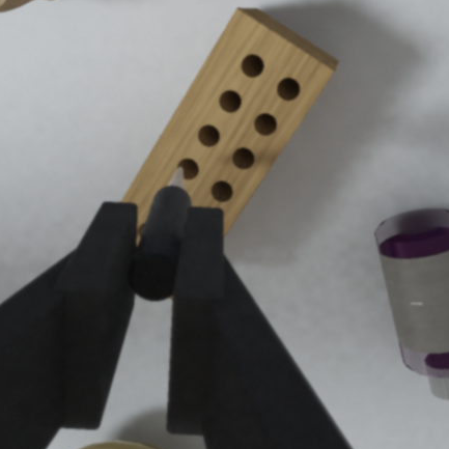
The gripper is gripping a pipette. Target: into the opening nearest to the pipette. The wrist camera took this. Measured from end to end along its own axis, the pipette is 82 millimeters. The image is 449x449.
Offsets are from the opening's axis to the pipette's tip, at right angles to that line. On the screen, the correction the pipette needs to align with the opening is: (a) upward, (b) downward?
(b) downward

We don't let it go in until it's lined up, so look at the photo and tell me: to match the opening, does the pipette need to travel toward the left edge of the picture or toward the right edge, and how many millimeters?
Toward the left edge, 0.6 mm

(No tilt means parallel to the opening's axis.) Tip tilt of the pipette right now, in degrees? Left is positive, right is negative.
+11°
